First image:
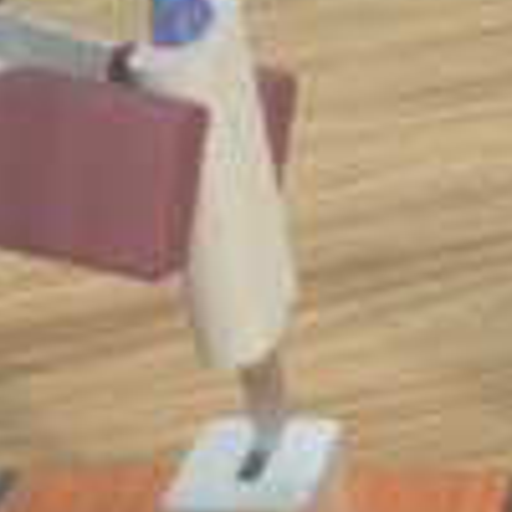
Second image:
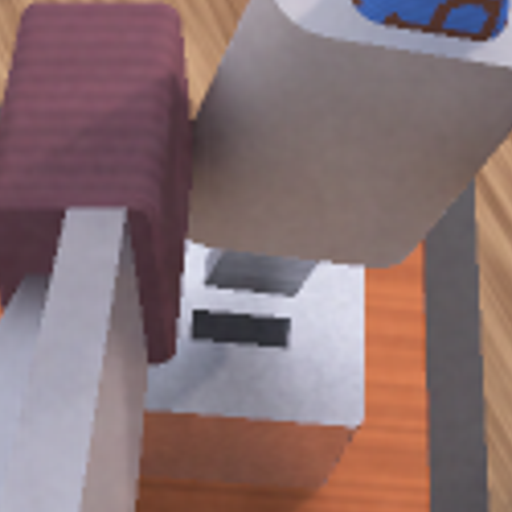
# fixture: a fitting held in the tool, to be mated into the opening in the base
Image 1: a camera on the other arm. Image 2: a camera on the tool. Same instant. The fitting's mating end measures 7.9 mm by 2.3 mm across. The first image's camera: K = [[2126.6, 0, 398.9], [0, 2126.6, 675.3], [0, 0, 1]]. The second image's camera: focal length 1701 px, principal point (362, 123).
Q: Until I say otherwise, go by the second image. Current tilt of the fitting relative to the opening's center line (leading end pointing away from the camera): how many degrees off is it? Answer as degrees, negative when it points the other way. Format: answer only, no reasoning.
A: +2

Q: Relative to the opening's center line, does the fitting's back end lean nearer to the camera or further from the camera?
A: nearer

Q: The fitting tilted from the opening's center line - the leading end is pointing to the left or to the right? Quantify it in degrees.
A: 5° left

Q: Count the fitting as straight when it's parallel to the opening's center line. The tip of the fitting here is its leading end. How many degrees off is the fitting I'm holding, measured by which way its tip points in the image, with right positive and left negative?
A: -5°

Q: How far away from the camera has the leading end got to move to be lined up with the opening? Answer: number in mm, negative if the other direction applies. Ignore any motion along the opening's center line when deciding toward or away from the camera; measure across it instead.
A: -2.7

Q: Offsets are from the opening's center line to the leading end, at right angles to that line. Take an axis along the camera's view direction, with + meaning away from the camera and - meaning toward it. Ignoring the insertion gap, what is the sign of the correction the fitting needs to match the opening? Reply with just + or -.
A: -

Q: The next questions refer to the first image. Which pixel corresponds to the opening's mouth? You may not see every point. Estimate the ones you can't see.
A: (253, 463)

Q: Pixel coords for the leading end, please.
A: (274, 434)

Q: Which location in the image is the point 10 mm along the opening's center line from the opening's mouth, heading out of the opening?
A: (242, 381)

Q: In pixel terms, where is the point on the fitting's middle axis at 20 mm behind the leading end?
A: (237, 268)

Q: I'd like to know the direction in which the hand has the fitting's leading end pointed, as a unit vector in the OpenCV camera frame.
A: [0.16, 0.80, 0.59]

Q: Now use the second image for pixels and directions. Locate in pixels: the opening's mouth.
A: (240, 328)

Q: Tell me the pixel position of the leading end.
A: (248, 279)

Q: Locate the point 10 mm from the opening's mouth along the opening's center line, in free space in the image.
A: (261, 275)

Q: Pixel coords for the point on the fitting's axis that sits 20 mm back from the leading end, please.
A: (314, 177)

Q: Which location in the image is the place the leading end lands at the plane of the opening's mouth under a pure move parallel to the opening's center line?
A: (241, 298)

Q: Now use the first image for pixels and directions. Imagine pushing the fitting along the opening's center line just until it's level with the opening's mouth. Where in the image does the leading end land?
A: (278, 463)
